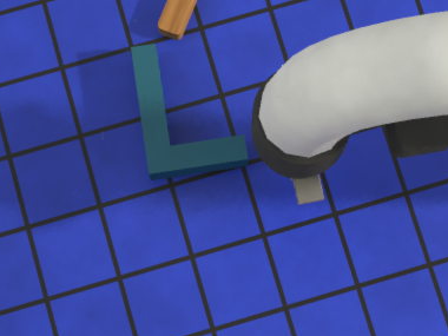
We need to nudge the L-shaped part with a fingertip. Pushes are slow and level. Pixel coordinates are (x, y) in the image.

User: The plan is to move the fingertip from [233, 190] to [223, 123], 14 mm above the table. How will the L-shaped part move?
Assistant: It slides, and turns counterclockwise by about 35° (seen from above).
